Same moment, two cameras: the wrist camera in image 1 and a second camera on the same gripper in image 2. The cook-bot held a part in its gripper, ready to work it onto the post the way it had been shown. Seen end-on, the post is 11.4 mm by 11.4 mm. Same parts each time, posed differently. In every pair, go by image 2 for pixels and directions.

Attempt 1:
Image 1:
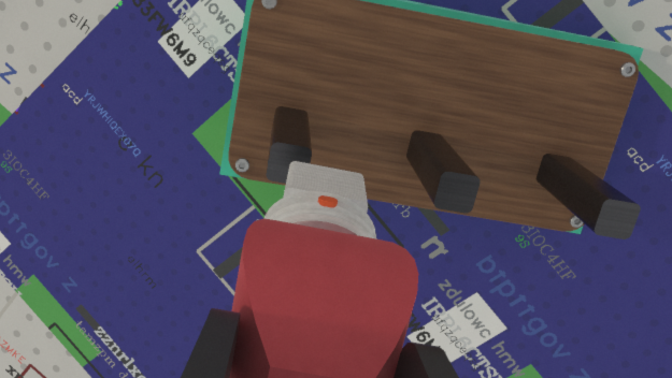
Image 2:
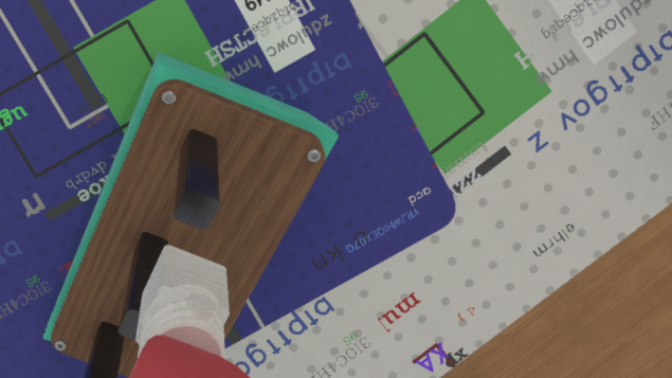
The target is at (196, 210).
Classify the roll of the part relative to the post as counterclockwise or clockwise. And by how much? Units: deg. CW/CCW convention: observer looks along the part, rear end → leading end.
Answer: 0 deg
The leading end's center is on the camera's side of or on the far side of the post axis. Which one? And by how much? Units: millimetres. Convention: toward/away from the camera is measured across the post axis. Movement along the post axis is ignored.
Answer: Far side, 7 mm
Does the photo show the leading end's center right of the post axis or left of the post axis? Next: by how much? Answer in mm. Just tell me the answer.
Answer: Left, 3 mm
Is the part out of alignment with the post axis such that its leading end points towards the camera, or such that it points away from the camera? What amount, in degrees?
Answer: Away, 3 deg
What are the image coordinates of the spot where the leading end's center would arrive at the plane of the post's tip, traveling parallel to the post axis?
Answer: (186, 230)

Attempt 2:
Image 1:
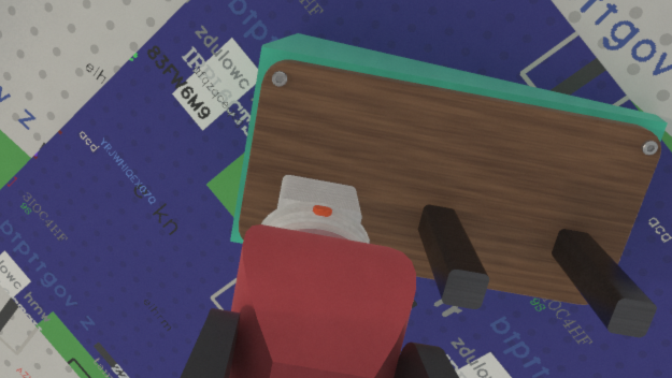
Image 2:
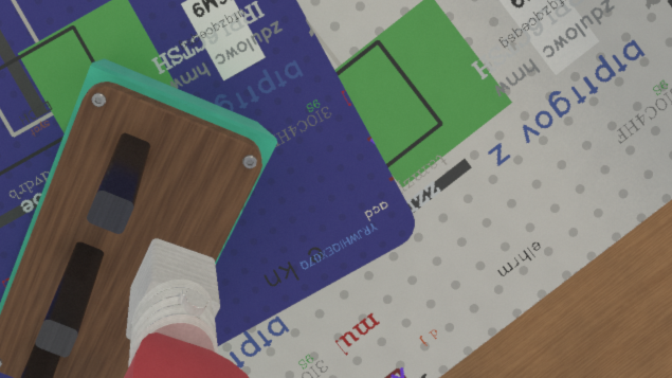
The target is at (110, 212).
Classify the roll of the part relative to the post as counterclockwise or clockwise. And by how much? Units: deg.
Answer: 0 deg
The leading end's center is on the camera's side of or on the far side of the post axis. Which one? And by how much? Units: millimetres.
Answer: Far side, 5 mm
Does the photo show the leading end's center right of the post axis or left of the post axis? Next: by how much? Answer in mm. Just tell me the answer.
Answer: Right, 20 mm
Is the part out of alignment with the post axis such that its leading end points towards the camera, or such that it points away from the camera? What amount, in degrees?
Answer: Towards, 1 deg
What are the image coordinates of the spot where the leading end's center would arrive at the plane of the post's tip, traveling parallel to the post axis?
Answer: (176, 243)

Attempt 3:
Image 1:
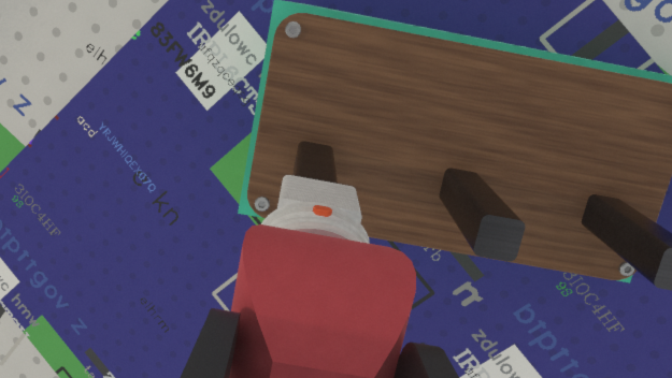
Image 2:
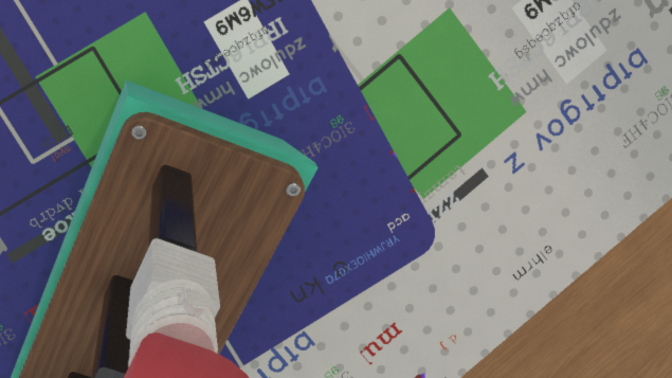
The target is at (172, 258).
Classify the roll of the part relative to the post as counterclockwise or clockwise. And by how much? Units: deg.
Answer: 0 deg
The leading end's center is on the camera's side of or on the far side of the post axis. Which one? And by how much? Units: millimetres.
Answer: 0 mm
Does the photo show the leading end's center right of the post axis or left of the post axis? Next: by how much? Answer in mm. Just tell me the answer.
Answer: 0 mm
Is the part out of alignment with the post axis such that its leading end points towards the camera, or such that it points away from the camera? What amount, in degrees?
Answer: 0 deg
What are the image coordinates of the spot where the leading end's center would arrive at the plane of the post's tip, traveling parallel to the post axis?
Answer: (172, 258)

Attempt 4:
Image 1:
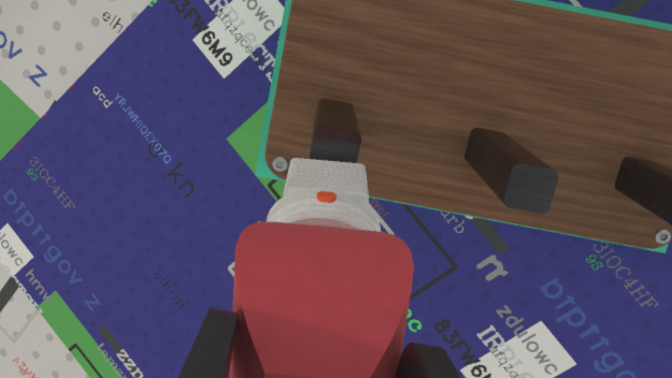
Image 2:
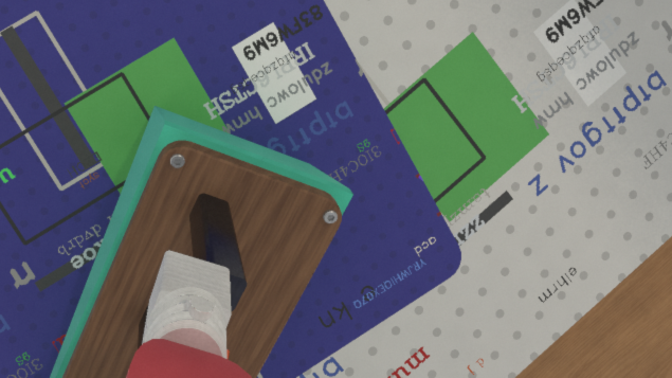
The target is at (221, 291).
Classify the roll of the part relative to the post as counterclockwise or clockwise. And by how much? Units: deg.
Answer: Counterclockwise, 6 deg
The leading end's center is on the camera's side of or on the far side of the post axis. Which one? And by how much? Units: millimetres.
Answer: Camera's side, 5 mm
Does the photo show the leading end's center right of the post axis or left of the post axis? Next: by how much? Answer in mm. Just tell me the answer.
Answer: Left, 9 mm
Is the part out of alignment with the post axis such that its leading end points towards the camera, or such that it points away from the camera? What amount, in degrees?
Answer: Away, 3 deg
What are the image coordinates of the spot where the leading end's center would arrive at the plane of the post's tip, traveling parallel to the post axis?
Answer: (188, 278)

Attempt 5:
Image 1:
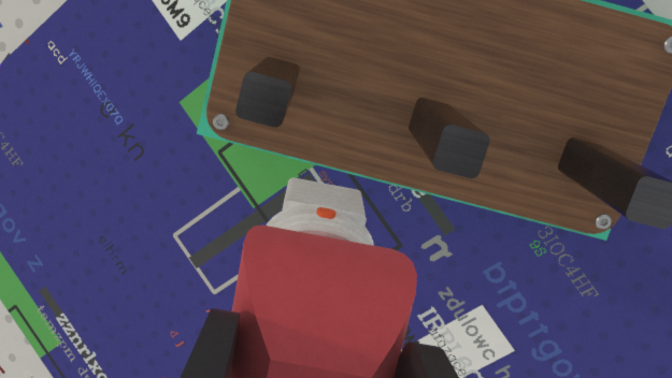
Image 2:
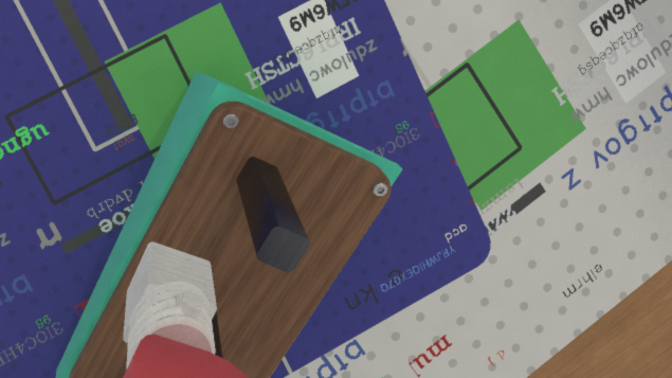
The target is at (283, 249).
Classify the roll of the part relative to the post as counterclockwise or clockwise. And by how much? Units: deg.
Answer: Counterclockwise, 4 deg
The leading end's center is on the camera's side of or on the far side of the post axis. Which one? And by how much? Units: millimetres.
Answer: Far side, 2 mm
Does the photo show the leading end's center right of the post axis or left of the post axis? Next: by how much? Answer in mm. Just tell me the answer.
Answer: Left, 31 mm
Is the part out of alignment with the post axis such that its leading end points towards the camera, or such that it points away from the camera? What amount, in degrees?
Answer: 0 deg
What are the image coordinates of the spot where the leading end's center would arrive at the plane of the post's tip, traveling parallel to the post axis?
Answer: (168, 274)

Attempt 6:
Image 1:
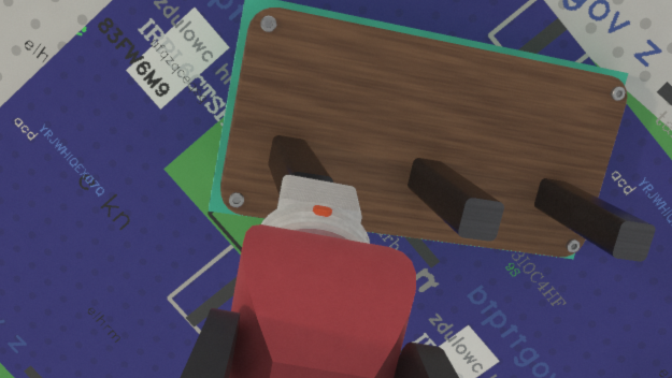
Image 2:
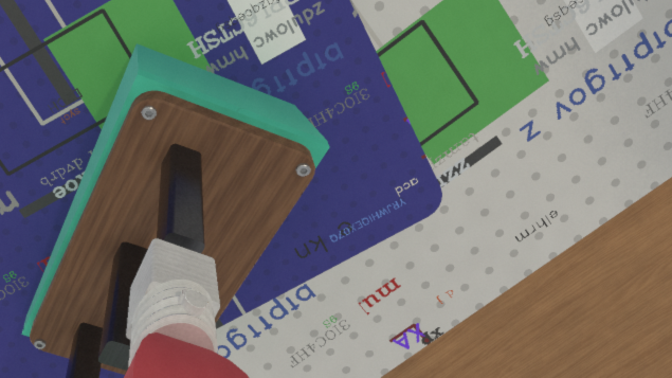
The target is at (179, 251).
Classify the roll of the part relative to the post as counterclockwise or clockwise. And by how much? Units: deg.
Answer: Counterclockwise, 1 deg
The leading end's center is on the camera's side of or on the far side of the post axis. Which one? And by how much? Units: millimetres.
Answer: Camera's side, 1 mm
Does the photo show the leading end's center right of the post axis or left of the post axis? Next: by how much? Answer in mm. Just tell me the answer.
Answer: Left, 2 mm
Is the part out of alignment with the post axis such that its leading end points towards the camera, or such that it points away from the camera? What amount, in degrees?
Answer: Away, 9 deg
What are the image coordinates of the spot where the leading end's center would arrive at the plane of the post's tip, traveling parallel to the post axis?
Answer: (173, 249)
